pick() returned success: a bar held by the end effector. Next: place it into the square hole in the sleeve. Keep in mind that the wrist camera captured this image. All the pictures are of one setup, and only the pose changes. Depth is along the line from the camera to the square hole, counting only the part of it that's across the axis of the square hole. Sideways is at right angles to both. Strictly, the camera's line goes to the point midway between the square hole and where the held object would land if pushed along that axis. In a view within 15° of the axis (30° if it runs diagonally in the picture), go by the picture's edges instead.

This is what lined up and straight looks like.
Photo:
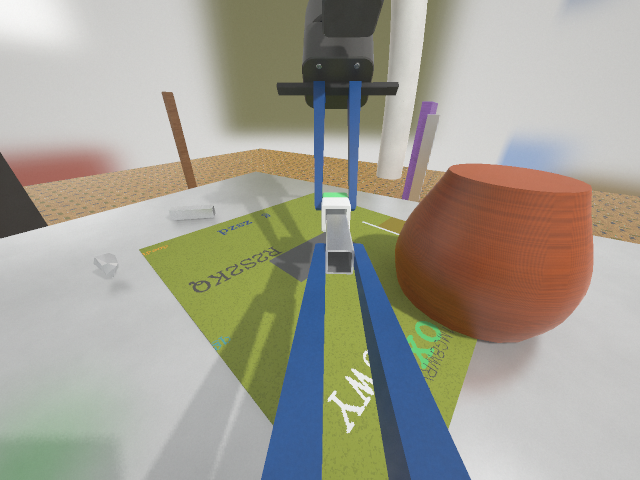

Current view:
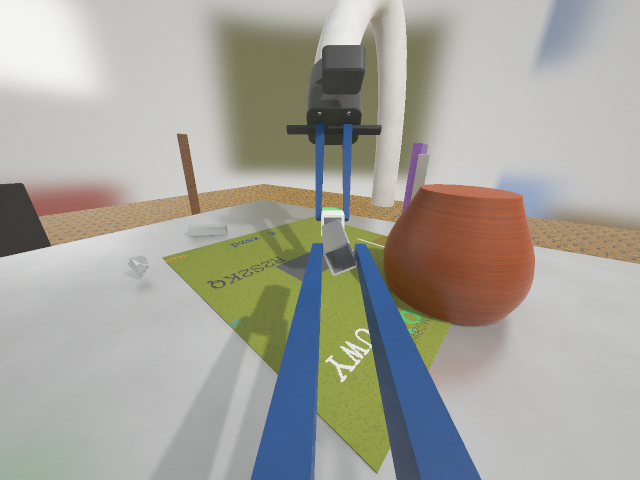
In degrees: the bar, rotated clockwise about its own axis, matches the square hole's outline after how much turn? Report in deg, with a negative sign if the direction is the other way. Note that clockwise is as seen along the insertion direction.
+23
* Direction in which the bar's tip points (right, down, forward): [0.00, -0.31, 0.95]

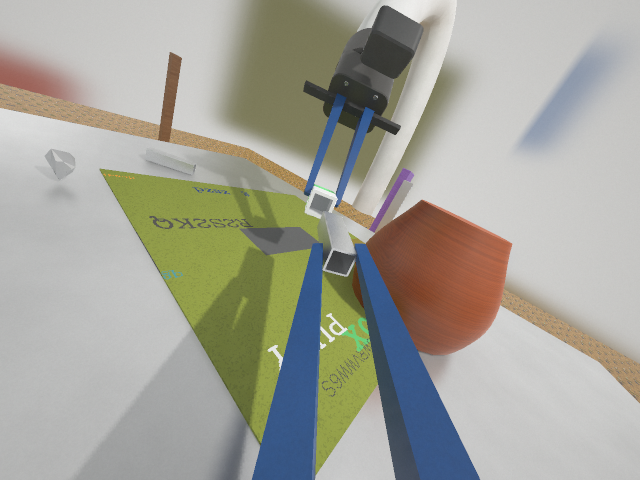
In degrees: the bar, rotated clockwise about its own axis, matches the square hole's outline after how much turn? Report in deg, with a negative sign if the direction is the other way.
+2
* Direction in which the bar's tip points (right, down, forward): [-0.07, -0.47, 0.88]

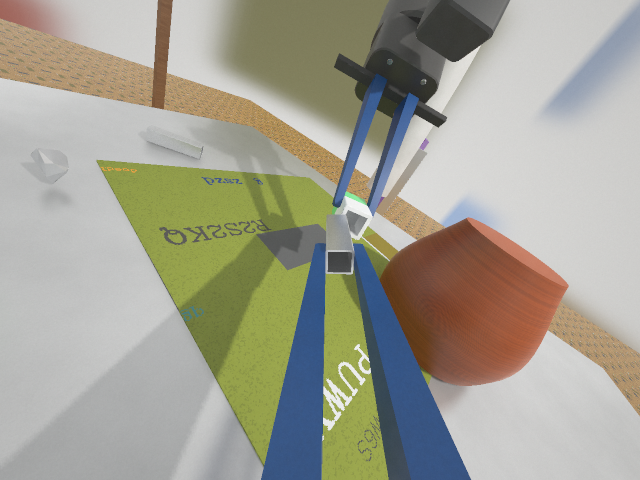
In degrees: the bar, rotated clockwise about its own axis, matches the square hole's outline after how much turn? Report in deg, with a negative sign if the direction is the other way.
+25
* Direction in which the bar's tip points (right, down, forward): [0.03, -0.44, 0.90]

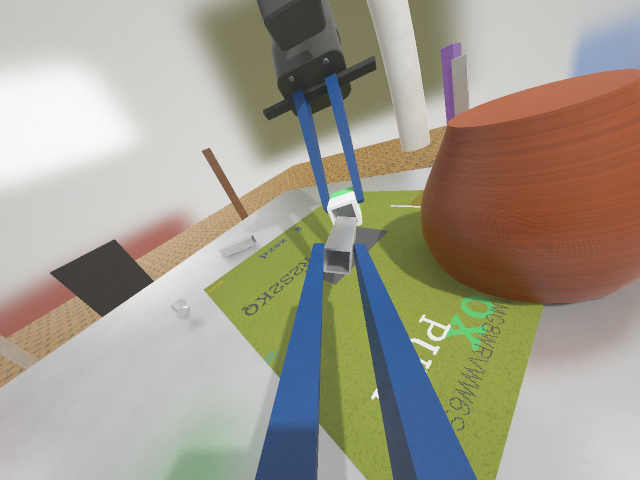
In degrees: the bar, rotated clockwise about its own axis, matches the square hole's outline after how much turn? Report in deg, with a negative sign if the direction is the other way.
-21
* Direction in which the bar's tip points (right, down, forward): [0.19, -0.40, 0.90]

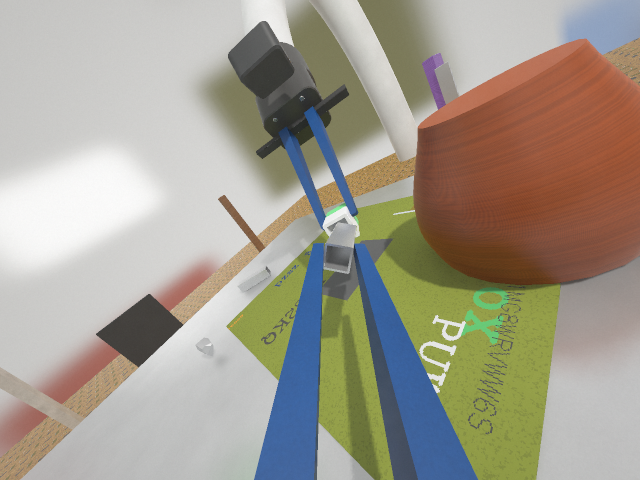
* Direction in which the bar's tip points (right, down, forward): [0.19, -0.27, 0.94]

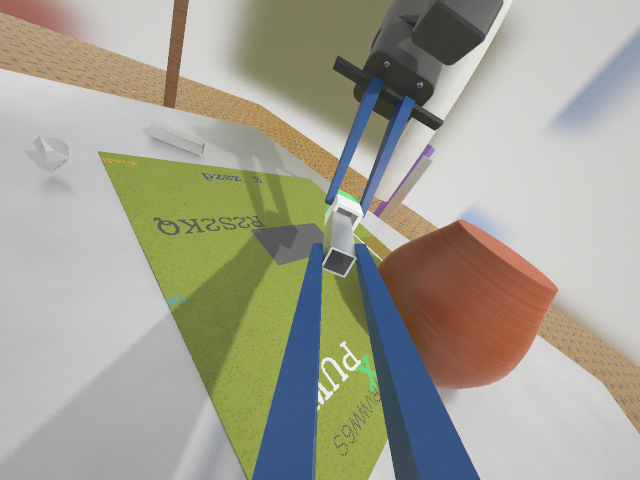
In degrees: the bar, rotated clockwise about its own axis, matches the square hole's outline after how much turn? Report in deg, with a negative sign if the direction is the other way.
+2
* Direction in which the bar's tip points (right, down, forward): [0.06, -0.46, 0.89]

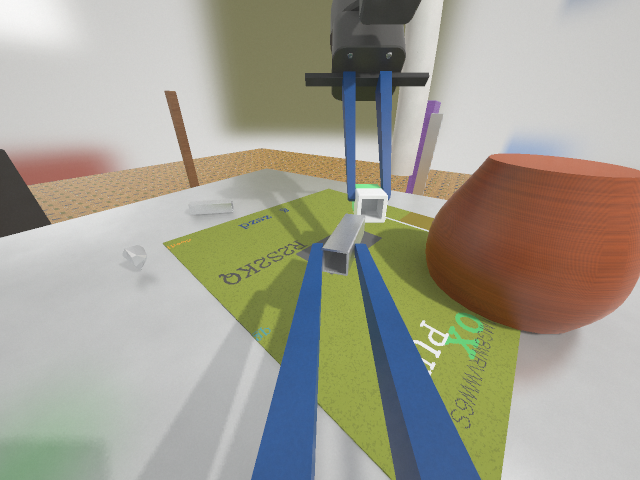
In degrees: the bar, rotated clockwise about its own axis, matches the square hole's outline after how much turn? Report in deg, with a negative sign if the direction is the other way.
0
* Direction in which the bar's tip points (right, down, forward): [0.33, -0.43, 0.84]
